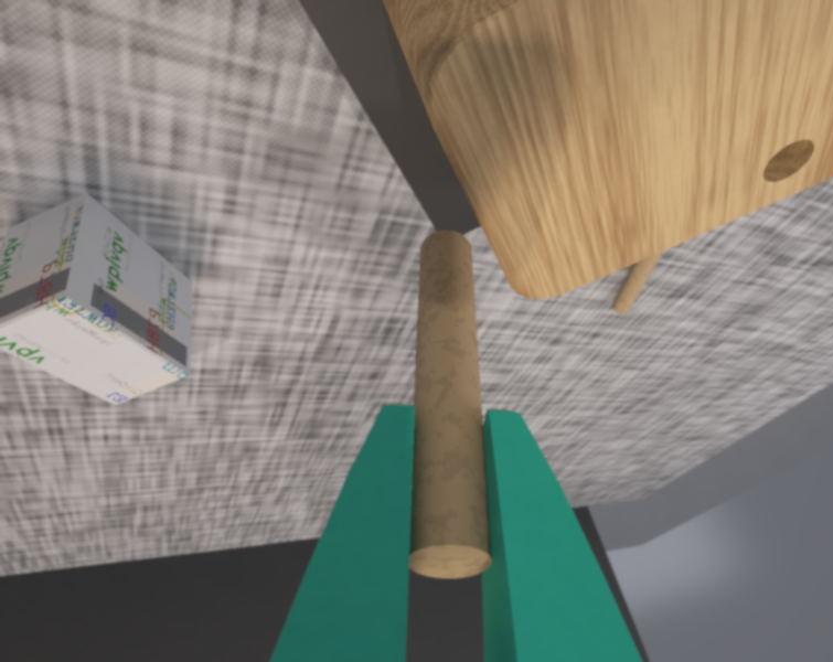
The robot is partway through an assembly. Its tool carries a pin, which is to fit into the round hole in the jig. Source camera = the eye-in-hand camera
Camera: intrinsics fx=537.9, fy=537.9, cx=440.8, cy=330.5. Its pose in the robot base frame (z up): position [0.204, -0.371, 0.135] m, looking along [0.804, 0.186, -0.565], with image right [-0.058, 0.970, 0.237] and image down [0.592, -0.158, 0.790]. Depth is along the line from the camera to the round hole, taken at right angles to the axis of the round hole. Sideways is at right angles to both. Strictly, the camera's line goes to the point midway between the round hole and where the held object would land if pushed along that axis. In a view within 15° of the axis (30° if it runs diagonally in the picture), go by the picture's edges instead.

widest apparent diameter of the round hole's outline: 61 px
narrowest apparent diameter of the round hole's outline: 27 px
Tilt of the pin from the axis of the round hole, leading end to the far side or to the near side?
far side
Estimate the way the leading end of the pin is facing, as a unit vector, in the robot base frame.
[0.14, 0.24, -0.96]
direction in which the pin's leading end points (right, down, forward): [0.00, -0.72, 0.70]
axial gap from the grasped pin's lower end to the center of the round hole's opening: 3.3 mm
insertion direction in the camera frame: [-0.24, -0.79, 0.57]
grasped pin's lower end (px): [446, 251]
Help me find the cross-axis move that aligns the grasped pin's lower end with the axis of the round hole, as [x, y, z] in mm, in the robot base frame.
[-7.1, 60.4, 0.0]
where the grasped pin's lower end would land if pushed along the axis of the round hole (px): [440, 236]
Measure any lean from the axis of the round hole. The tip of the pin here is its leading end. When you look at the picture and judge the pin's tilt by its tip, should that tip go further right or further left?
The tip should go further left.
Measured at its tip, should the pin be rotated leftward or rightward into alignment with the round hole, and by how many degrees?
Leftward, 5°
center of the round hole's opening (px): [788, 161]
